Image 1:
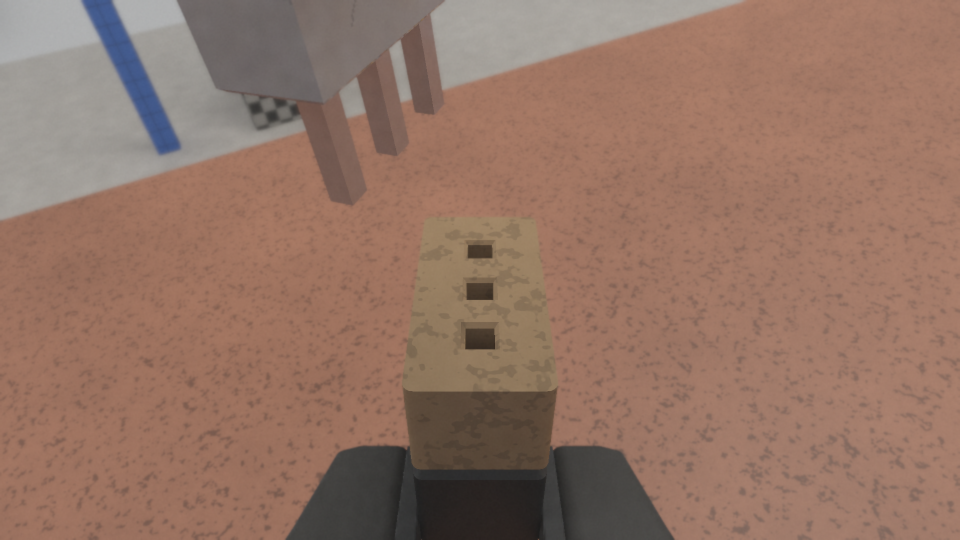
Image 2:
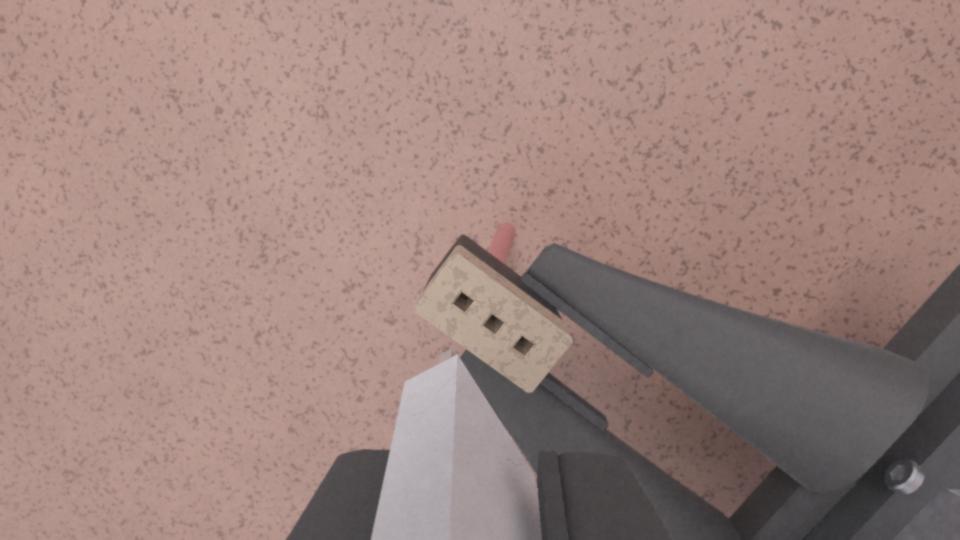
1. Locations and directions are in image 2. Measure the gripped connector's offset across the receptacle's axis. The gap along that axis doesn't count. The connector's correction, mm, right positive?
2.8 mm
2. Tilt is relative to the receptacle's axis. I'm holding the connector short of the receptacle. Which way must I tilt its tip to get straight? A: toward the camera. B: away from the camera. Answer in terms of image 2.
B
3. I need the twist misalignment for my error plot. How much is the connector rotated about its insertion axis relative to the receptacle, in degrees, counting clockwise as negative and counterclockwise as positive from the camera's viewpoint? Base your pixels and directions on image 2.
-24°
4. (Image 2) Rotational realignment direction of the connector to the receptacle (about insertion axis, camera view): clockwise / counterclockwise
counterclockwise
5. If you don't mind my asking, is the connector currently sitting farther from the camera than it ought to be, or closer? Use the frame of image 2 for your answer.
farther
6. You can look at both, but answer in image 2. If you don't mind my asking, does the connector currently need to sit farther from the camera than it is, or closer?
closer
